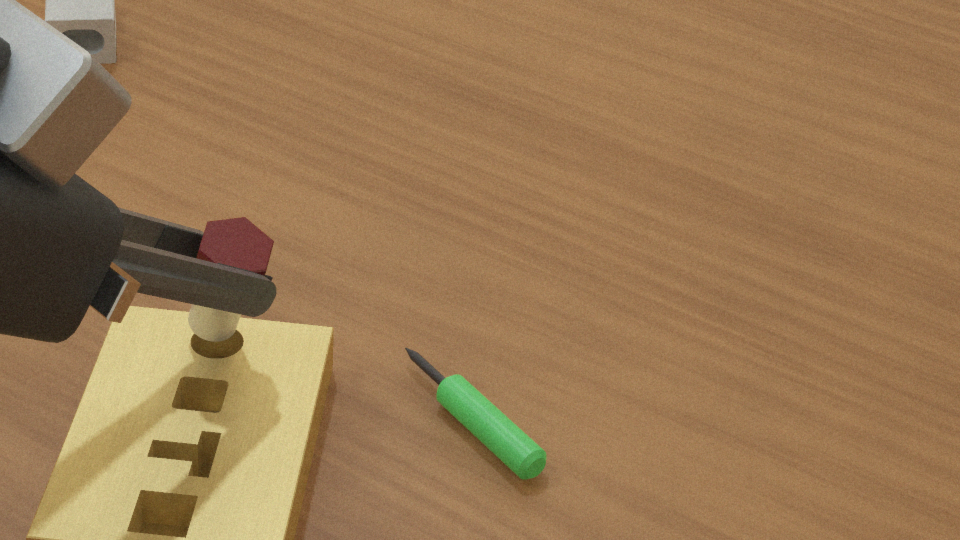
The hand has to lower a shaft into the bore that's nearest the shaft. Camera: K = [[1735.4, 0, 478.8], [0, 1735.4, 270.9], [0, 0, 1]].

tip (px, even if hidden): [212, 323]
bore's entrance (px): [217, 341]
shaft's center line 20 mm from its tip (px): [223, 288]
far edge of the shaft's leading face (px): [212, 306]
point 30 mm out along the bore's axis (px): [215, 272]
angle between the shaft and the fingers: 55.7°
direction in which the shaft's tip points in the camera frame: [-0.30, 0.60, 0.74]
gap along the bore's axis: 5.8 mm
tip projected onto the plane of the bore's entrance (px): [212, 336]
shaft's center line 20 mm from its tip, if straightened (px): [210, 277]
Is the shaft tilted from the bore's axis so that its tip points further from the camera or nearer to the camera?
further
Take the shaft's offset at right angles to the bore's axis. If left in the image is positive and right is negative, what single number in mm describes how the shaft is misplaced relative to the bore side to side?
+1.6 mm
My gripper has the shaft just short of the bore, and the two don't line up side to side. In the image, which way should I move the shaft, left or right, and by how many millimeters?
Right, 1.6 mm
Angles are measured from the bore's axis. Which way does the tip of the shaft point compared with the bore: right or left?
Left
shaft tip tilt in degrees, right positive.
-11.4
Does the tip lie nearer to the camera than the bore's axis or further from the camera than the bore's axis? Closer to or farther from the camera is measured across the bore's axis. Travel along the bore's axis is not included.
further
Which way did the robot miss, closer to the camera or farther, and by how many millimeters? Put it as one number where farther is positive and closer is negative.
+2.9 mm
